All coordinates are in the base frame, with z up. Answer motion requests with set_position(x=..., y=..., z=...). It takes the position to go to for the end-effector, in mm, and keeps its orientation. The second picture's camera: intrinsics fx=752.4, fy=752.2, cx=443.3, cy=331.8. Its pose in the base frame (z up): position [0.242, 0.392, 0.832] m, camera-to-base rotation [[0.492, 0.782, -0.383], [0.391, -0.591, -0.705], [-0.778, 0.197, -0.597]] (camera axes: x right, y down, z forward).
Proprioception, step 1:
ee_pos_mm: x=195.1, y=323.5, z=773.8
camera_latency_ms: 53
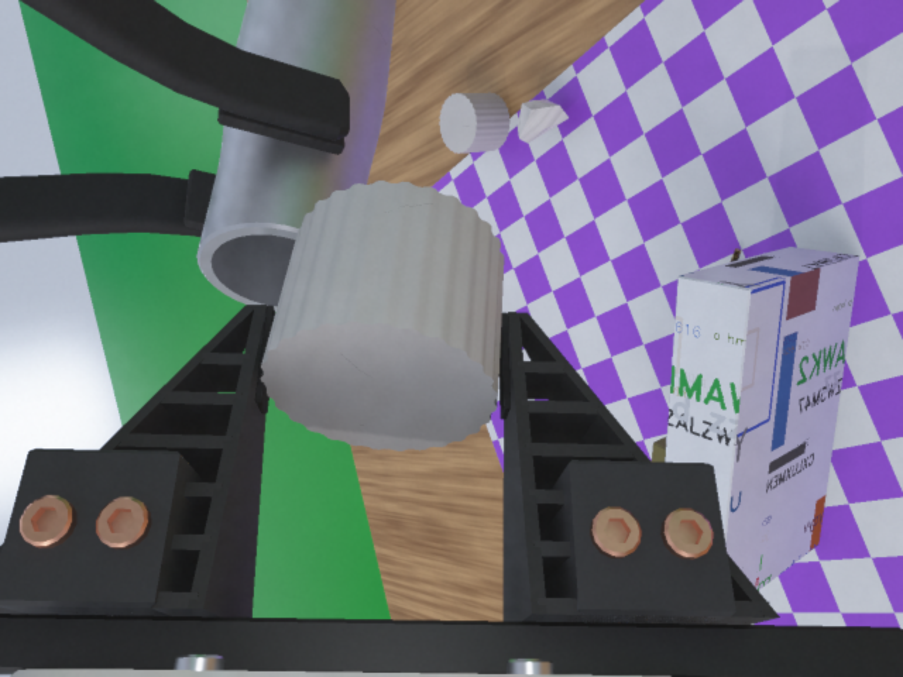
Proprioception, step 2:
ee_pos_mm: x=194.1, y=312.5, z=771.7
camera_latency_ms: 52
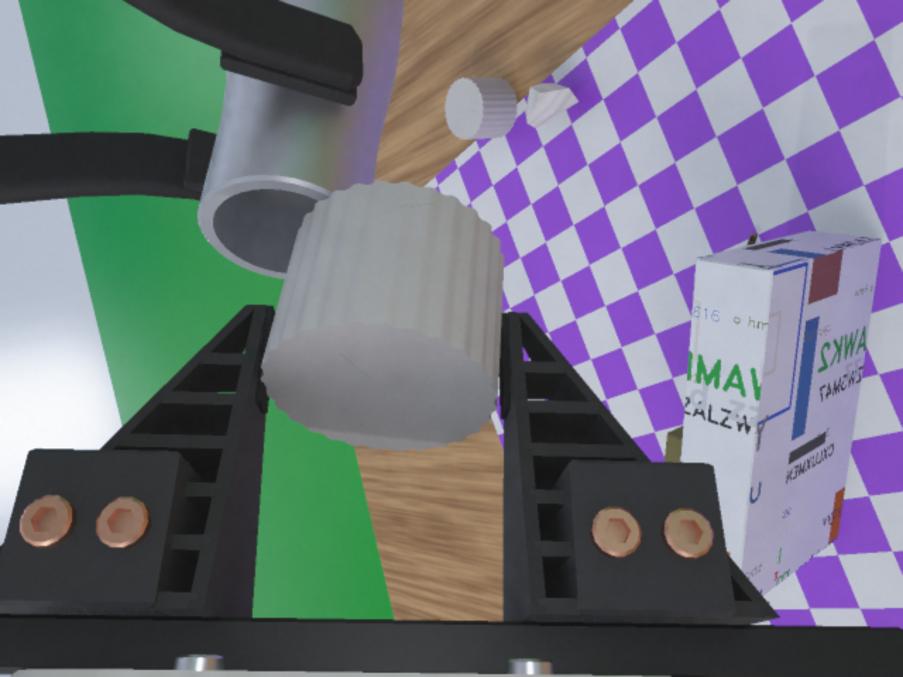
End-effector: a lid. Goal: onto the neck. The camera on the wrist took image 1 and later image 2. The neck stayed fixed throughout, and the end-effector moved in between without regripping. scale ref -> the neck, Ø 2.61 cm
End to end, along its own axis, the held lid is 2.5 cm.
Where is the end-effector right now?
x=194.1, y=312.5, z=771.7
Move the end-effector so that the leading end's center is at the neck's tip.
set_position(x=182.6, y=308.3, z=785.5)
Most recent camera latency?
52 ms
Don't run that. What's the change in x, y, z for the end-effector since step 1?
x=-1.0, y=-11.0, z=-2.1
